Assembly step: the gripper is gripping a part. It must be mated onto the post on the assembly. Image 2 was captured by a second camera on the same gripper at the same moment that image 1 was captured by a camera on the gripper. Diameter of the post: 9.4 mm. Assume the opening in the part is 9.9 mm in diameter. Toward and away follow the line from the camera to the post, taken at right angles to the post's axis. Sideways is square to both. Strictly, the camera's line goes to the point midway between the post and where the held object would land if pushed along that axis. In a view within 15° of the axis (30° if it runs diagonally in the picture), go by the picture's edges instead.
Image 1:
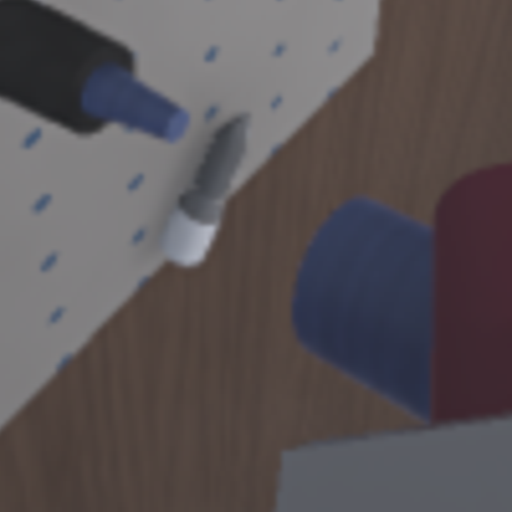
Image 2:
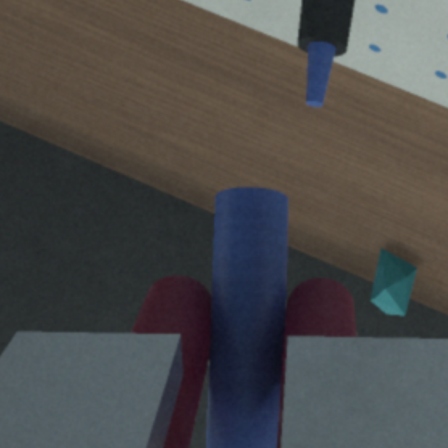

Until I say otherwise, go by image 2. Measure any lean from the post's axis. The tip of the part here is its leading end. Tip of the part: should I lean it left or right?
Right.

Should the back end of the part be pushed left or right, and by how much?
Left, 6°

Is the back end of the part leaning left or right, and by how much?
Right, 6°

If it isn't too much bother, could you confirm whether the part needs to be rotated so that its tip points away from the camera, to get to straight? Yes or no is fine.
No

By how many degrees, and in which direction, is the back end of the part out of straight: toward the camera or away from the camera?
4°, toward the camera

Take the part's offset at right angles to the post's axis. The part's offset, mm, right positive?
-8.1 mm
